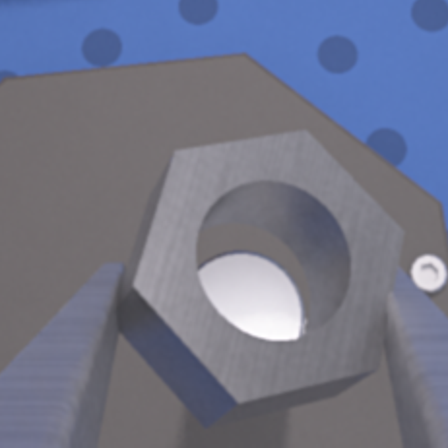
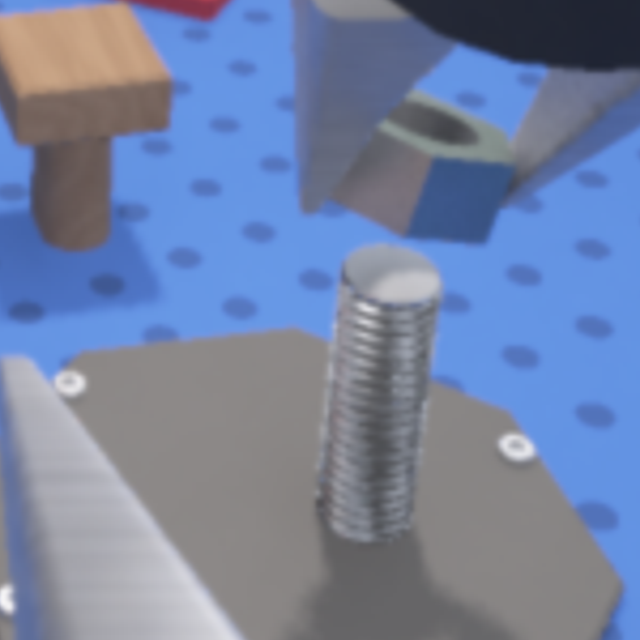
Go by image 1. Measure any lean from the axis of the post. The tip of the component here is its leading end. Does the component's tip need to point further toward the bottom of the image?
No
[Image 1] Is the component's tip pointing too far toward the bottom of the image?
Yes
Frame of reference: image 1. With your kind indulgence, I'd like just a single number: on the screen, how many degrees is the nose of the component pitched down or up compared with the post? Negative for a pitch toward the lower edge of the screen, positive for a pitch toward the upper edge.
-8.3°
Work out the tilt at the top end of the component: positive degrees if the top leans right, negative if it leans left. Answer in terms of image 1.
+15.4°
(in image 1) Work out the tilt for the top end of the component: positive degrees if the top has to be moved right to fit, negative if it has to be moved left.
-15.4°
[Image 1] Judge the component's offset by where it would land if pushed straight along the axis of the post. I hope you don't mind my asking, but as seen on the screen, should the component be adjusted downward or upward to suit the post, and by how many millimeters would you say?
Downward, 0.8 mm
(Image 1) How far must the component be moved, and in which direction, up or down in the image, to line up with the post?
0.8 mm down
